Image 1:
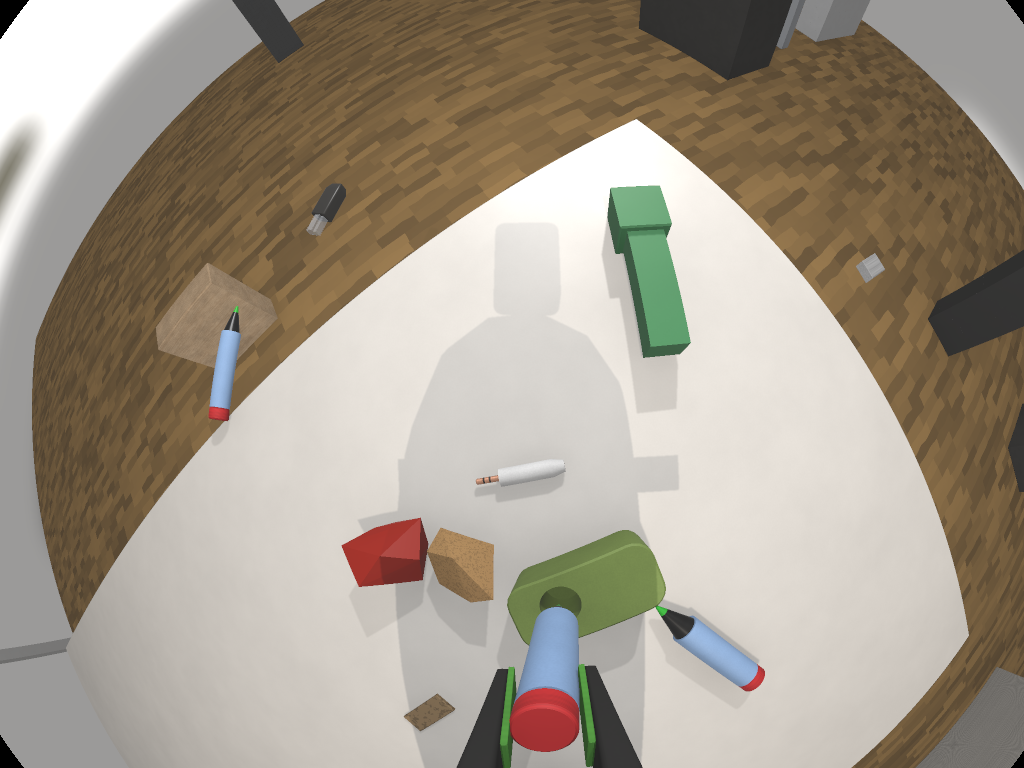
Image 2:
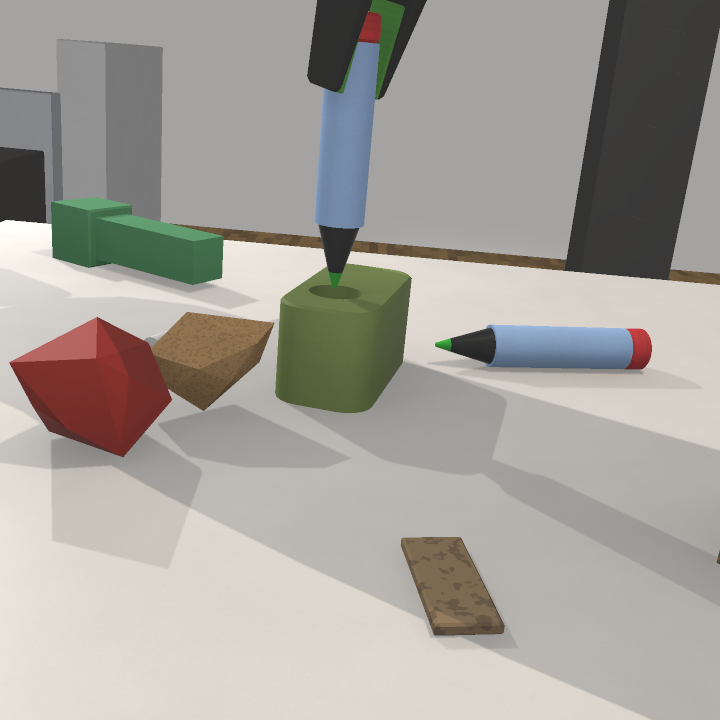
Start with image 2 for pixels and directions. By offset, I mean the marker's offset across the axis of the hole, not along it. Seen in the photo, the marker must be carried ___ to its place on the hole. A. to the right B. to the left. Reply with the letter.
A
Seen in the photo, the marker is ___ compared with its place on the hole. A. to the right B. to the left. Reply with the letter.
B
